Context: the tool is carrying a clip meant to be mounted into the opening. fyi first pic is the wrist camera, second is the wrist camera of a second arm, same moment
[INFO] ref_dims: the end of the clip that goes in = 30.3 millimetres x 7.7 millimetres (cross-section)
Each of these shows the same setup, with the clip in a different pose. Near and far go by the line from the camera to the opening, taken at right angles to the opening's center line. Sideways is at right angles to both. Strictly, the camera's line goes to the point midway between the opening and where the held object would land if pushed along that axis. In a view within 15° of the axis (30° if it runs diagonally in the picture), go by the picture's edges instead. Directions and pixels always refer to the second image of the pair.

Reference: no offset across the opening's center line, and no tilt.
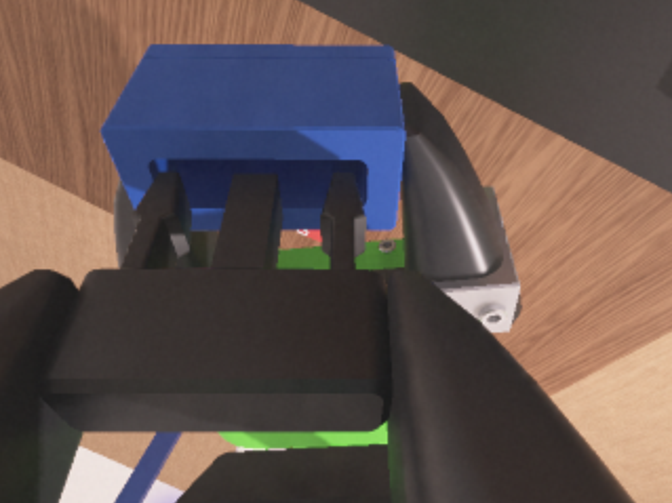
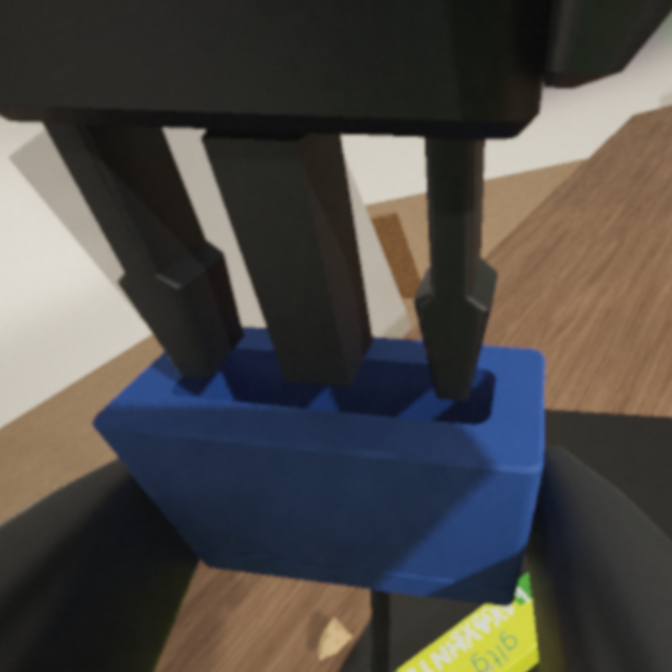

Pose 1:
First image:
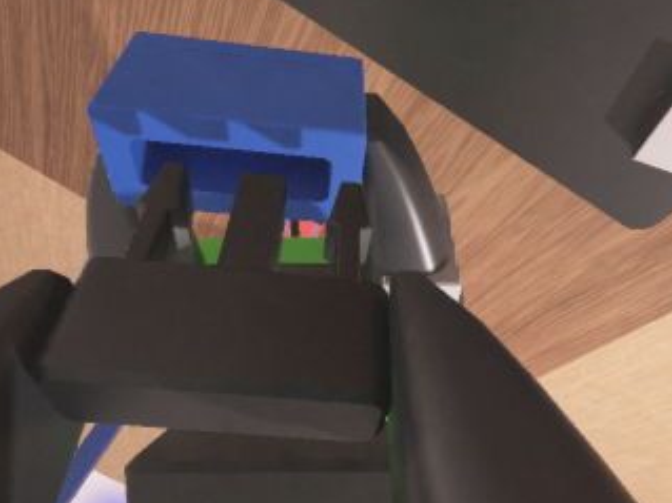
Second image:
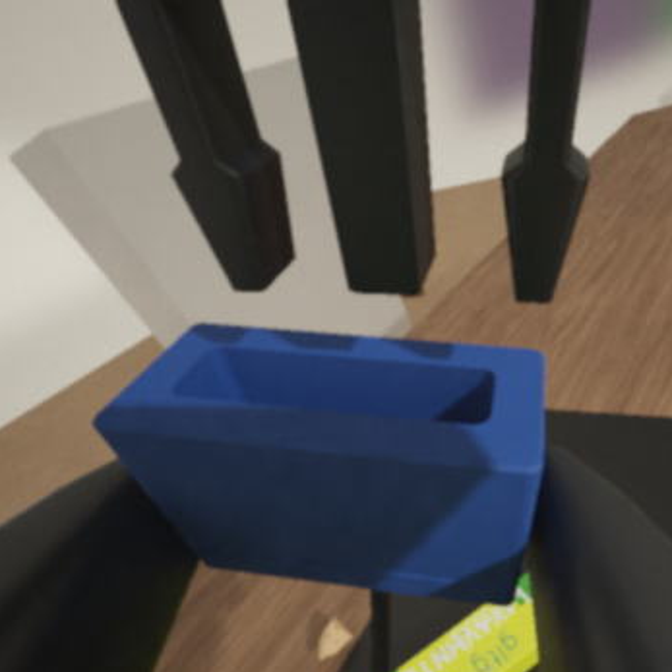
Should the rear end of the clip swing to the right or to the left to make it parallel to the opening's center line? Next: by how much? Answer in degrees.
2° right
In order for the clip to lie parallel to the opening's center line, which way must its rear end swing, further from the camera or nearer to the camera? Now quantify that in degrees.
1° nearer
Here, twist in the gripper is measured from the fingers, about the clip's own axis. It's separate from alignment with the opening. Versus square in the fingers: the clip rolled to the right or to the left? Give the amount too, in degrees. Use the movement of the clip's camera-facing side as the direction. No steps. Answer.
6° left
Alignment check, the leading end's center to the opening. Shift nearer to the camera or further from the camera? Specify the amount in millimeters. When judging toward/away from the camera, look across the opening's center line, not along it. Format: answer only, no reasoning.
1.2 mm nearer
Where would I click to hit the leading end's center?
(395, 277)

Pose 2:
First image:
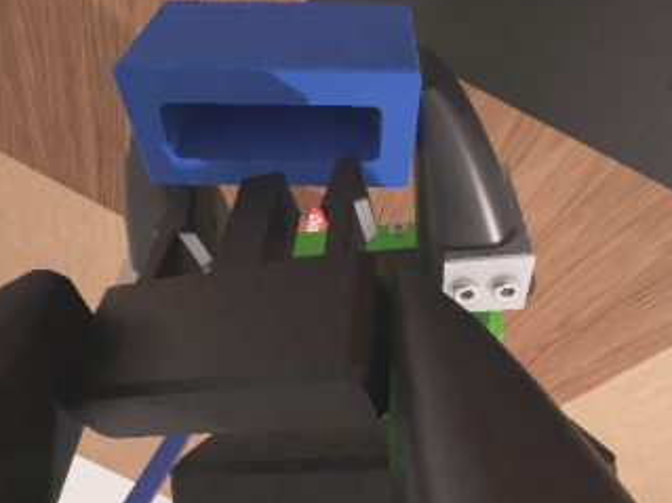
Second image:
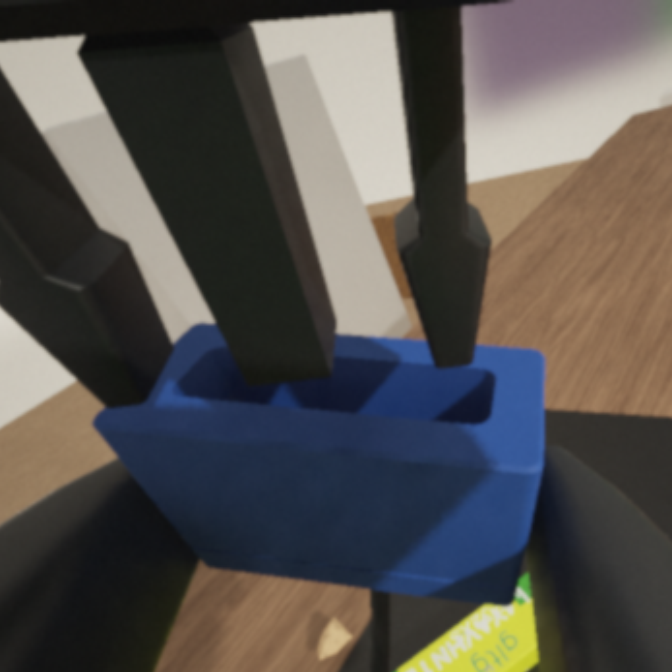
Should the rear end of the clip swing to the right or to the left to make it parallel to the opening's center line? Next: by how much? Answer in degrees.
3° right
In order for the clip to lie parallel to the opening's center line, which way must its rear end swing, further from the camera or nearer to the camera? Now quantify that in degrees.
0°
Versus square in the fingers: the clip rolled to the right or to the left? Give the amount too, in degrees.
15° right
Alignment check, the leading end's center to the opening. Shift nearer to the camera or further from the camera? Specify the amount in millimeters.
5.1 mm further
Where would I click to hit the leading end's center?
(298, 356)

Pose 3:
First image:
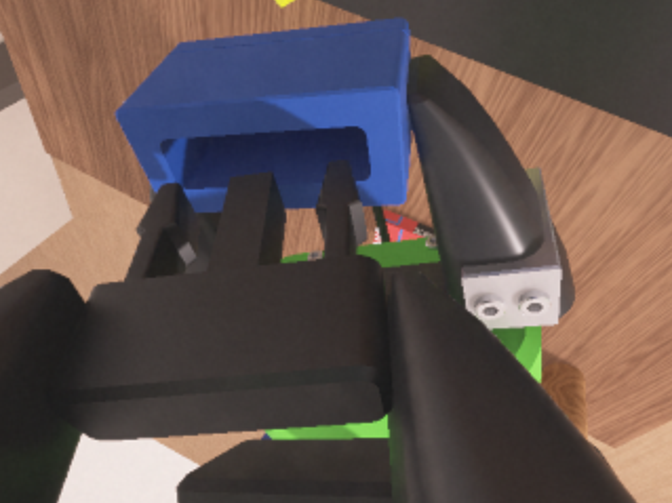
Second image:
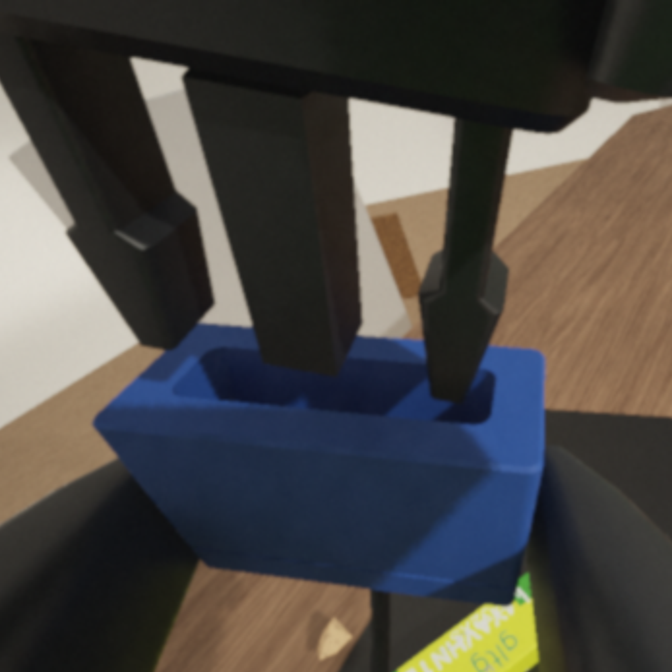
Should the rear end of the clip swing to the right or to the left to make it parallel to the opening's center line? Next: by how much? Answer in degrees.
5° left
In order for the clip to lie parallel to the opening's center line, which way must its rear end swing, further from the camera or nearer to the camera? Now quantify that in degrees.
6° further
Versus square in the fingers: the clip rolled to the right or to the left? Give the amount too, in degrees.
9° right
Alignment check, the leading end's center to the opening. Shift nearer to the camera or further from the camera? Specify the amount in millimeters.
2.0 mm further
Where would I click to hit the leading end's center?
(317, 346)

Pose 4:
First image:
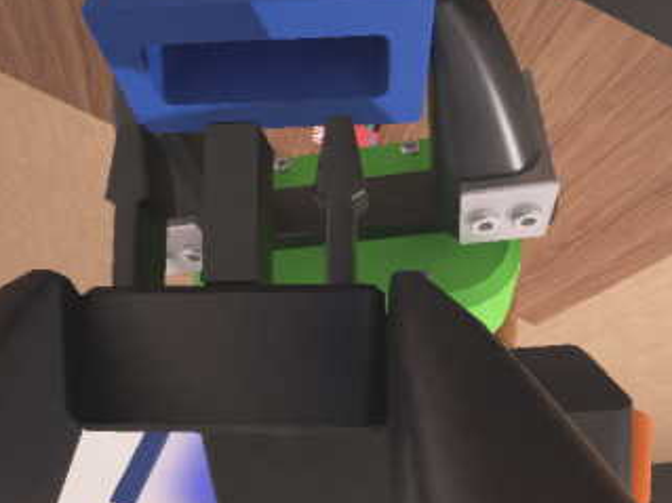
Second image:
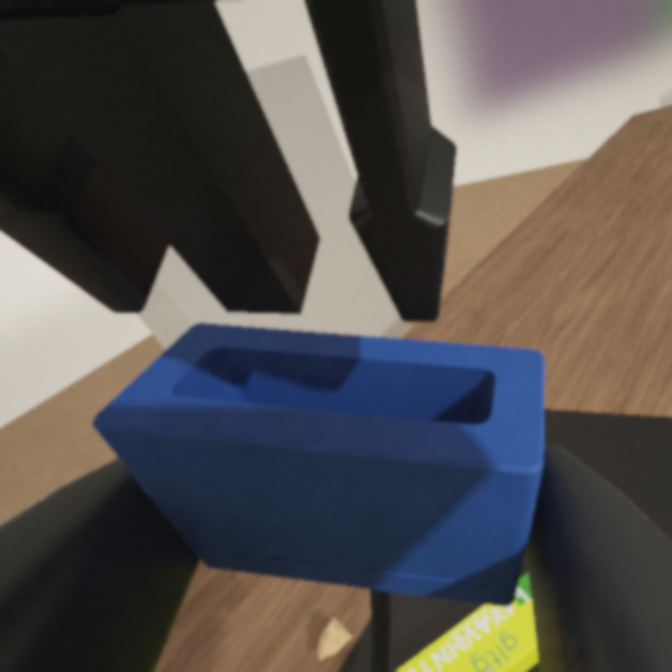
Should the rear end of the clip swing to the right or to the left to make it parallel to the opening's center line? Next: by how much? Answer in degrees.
12° right
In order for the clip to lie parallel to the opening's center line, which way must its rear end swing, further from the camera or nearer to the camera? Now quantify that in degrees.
20° further
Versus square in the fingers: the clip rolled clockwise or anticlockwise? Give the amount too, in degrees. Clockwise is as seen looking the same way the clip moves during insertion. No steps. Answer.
5° anticlockwise
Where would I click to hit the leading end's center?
(278, 278)
